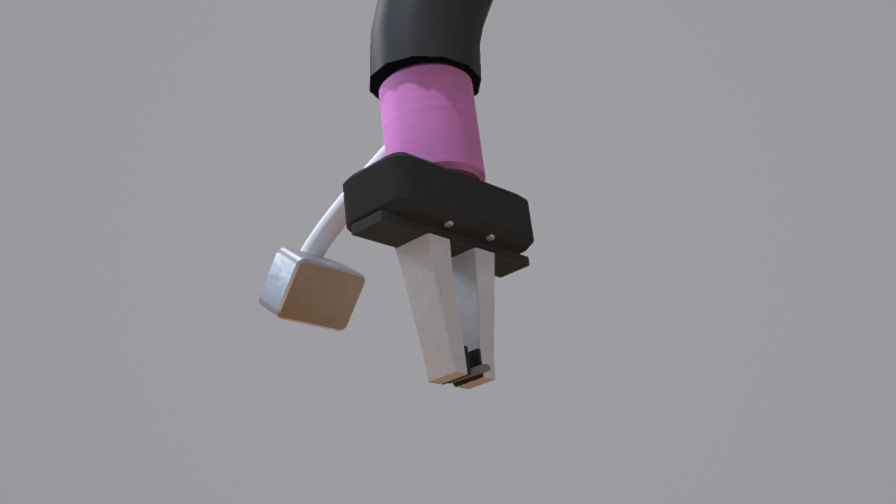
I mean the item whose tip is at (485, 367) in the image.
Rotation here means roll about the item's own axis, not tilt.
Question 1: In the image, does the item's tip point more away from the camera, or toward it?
toward
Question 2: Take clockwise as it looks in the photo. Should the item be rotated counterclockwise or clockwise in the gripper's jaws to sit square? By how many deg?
12° clockwise
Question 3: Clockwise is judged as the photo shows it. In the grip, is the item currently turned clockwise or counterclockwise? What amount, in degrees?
12° counterclockwise
